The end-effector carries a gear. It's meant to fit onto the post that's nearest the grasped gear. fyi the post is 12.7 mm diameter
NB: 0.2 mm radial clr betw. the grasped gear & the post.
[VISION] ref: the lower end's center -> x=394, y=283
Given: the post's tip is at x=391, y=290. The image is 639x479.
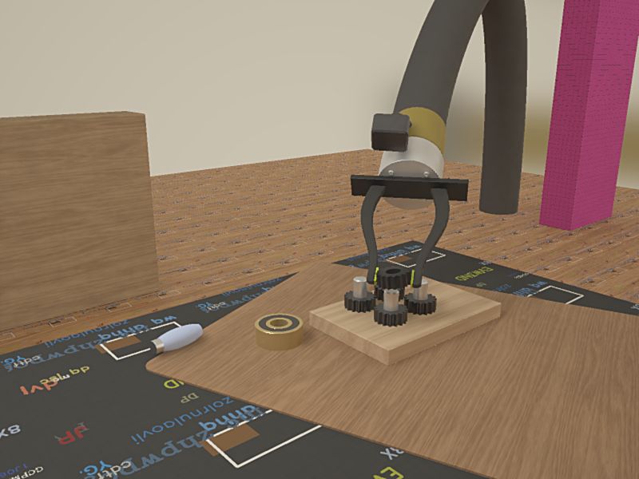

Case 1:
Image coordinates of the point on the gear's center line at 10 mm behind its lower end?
x=393, y=272
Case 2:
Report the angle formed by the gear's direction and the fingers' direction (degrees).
63
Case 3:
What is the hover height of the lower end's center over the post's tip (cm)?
0.94
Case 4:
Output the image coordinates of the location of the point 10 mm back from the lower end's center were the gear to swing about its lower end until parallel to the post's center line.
x=395, y=272
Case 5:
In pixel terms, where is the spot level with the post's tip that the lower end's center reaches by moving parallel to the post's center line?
x=394, y=294
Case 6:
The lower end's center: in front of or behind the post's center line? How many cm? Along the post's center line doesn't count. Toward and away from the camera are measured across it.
Can't tell exactly from this view: probably between 1.50 cm in front and 0.50 cm in front. I'd look again from closer, or from another side.
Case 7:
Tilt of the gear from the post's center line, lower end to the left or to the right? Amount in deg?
8° right
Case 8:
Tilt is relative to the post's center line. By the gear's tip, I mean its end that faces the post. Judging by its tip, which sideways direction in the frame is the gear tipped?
Right
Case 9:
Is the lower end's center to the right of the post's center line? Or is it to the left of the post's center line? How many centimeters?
0.23 cm right
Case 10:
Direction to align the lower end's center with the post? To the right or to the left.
left
